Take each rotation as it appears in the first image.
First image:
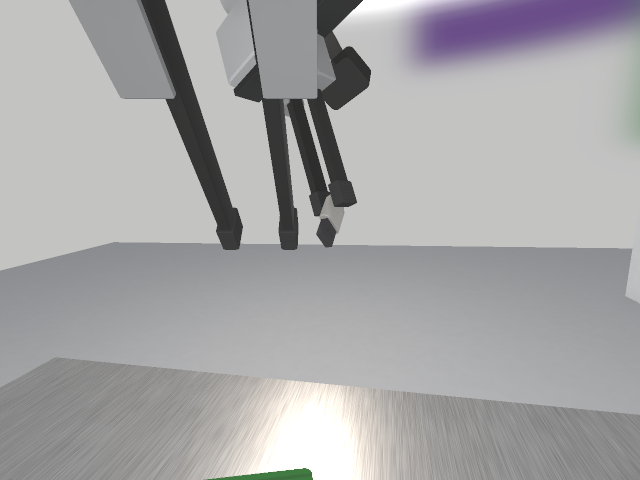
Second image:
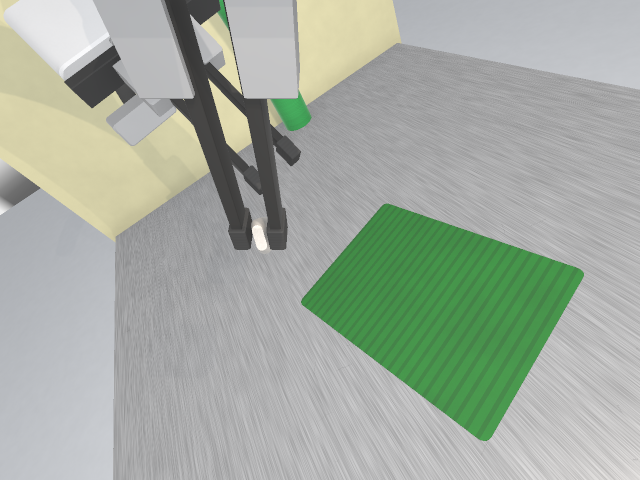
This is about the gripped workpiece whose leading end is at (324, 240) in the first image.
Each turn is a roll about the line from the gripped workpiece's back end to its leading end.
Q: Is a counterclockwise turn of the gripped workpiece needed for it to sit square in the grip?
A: Yes

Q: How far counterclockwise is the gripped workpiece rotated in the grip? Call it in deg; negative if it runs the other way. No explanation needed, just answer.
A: -15
